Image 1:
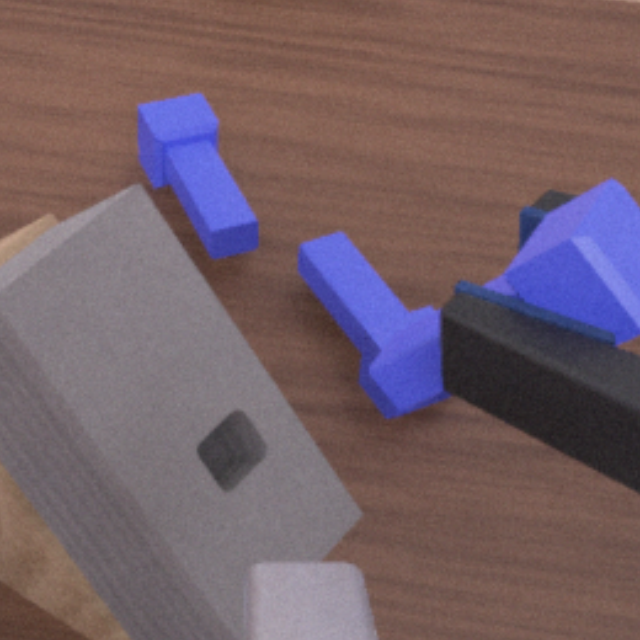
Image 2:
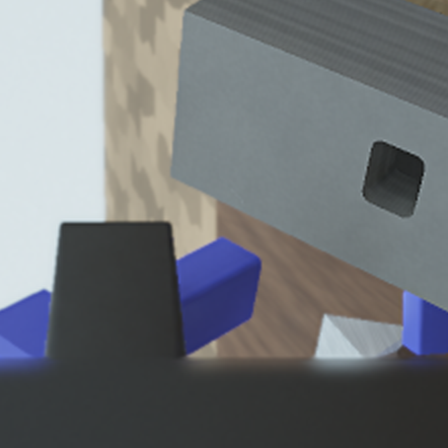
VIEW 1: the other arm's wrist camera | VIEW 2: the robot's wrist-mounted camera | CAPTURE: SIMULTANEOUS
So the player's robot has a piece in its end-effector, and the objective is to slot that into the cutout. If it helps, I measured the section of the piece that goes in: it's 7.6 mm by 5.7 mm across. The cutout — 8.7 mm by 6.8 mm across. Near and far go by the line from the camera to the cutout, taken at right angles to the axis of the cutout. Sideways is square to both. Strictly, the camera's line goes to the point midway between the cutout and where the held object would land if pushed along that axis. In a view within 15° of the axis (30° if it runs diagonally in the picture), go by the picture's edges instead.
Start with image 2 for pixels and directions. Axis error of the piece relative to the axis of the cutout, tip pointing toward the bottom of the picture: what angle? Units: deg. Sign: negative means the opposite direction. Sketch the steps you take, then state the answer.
Tip at (234, 278)
10 mm back along its center line: (168, 315)
If it were straight, that would be at (175, 331)
The difference has a component of 16.5 px toward the top of the picture
At about 10.51 px/mm, that's 16.5 / 10.51 = 1.6 mm
Its tail end leans asin(1.6 / 10) = 9° that way, so its tip points toward the bottom of the picture
So: 9
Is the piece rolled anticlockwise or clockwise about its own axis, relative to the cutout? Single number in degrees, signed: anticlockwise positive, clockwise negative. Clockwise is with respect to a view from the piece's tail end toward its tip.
3
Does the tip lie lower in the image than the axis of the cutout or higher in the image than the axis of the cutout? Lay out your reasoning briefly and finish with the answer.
Tip at (234, 278), cutout at (392, 180)
Gap along the axis ≈ 28.8 mm
Pushed straight in, it lands at (376, 152)
Its miss has a component of 31.7 px toward the top of the picture
Scale that way ≈ 8.78 px/mm
Offset = 31.7 / 8.78 = 3.6 mm
So: Higher
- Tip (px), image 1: (400, 370)
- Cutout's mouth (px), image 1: (233, 450)
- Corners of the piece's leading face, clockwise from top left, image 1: (398, 328), (433, 371), (402, 413), (366, 370)
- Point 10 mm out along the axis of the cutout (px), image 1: (286, 436)
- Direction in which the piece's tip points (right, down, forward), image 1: [-0.62, 0.34, 0.71]
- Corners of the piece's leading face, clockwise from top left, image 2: (218, 234), (263, 258), (250, 322), (207, 297)
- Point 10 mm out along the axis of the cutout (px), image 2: (348, 221)
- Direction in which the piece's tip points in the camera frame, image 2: [0.68, -0.37, 0.63]
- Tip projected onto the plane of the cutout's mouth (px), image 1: (233, 418)
